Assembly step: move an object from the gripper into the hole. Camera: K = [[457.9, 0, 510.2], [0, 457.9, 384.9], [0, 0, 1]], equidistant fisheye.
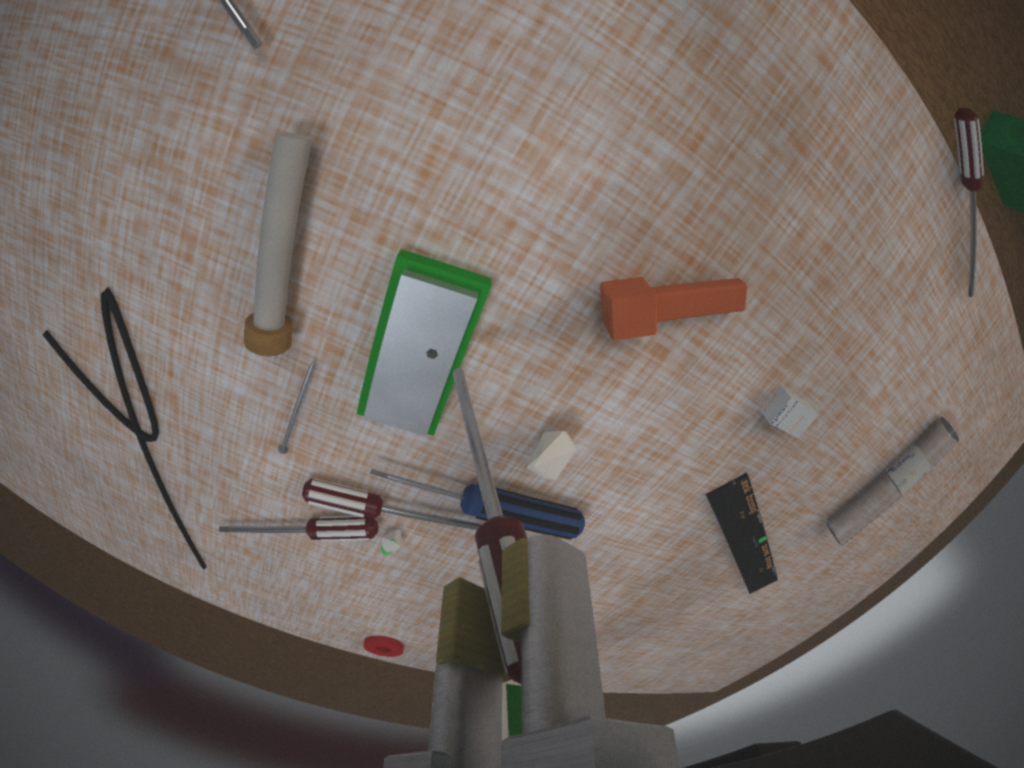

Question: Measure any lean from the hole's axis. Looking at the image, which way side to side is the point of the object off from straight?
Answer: Left

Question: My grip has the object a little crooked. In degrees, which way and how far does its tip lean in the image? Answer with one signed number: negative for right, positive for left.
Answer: 11°

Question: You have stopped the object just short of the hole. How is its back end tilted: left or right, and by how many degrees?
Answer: Right, 11°

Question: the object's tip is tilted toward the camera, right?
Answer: yes

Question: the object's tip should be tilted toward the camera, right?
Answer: no

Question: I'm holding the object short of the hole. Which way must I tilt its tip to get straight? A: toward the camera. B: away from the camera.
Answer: B

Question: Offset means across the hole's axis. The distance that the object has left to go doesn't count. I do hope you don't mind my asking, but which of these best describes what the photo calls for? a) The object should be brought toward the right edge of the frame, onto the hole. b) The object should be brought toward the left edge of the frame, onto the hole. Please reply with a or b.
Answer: b

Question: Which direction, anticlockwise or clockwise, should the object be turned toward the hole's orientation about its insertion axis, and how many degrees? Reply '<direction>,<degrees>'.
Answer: anticlockwise,21

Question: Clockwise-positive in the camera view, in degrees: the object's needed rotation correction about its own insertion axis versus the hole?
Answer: -21°

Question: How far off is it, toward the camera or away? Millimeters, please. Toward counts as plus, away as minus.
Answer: -2.2 mm

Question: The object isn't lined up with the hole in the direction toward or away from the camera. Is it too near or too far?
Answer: Too far

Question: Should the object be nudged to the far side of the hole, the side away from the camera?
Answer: No
